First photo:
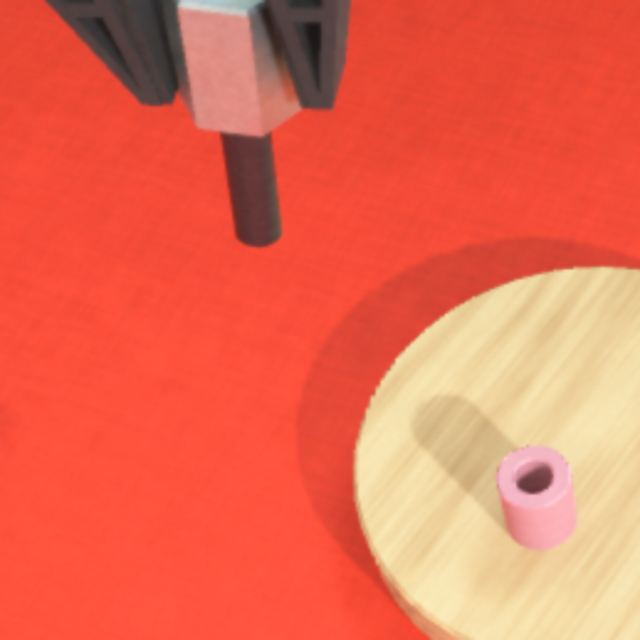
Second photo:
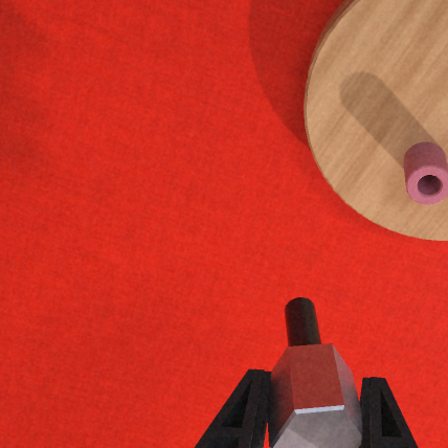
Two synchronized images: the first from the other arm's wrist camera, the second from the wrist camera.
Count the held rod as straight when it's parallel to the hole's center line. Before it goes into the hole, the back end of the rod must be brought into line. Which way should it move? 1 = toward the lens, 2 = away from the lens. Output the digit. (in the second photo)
2

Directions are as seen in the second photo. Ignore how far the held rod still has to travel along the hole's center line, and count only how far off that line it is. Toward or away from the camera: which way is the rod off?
Toward the camera

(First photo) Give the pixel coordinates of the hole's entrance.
[533, 475]

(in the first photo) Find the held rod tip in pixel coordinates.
[259, 236]

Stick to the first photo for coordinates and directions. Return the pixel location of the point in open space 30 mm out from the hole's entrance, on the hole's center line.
[515, 381]

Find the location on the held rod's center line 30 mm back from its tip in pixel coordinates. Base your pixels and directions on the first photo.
[236, 61]

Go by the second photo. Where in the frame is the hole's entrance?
[429, 185]

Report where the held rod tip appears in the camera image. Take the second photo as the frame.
[299, 308]

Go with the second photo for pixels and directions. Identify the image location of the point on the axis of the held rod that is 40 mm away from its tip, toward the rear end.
[317, 434]

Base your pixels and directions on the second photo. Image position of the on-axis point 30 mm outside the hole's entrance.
[438, 241]

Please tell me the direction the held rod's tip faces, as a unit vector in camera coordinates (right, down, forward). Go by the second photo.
[-0.19, -0.37, 0.91]

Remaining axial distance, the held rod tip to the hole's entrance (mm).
62.3 mm

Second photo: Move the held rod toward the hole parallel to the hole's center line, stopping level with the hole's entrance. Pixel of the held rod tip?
[314, 173]

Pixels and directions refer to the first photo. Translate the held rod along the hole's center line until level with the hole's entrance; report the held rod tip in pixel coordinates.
[350, 461]

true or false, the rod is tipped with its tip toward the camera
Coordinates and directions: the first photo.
true
